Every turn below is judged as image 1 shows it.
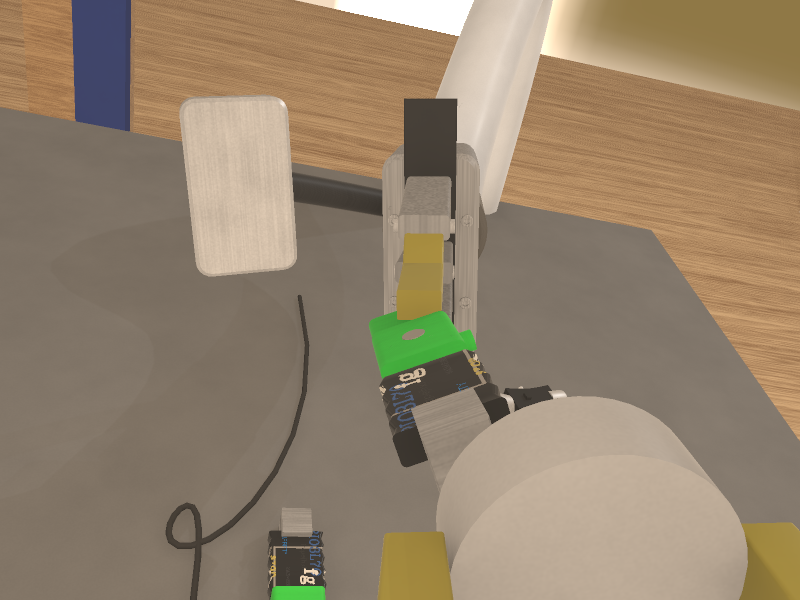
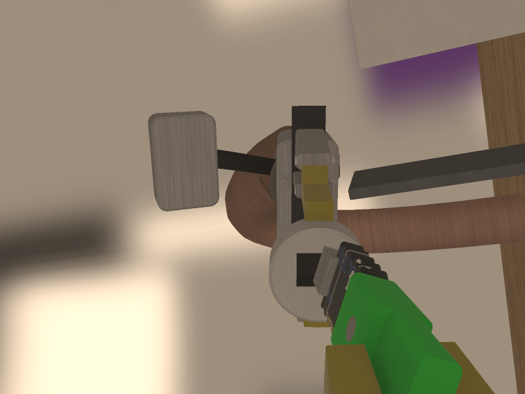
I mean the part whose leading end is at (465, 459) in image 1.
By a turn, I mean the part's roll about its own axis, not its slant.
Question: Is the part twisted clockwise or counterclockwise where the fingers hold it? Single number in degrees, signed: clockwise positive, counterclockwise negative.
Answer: -17

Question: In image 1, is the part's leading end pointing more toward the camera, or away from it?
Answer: toward
